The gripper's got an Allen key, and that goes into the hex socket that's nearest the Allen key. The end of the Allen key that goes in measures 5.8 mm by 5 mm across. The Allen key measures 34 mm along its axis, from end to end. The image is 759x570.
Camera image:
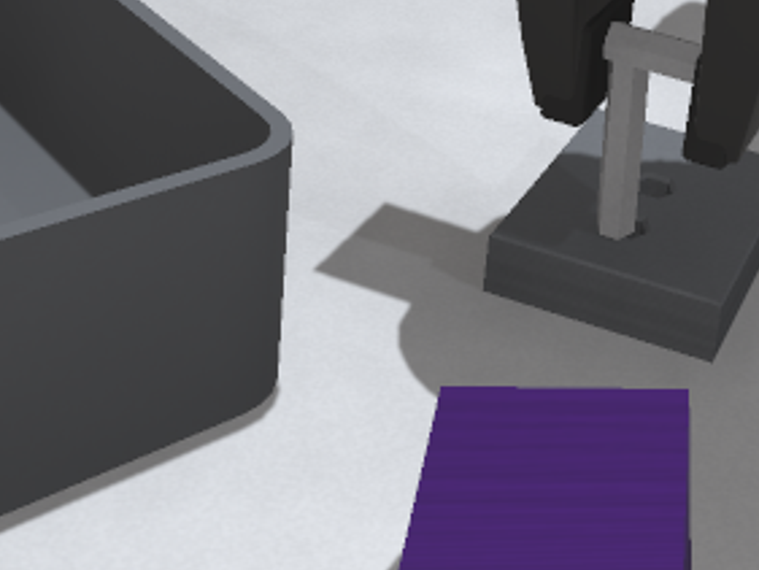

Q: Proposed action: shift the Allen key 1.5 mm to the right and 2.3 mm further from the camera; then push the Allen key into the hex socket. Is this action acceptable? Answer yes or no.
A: No. Swing the Allen key's rear end 2 degrees to the right and 9 degrees further from the camera, pivoting on its tip. Then make that move, and push it straight in.
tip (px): [615, 228]
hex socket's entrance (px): [626, 224]
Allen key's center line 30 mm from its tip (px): [630, 52]

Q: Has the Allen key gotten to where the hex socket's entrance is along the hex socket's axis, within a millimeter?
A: yes
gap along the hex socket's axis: 0.5 mm
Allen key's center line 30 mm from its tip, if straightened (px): [642, 36]
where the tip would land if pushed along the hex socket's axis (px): [614, 231]
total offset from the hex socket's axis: 2.7 mm
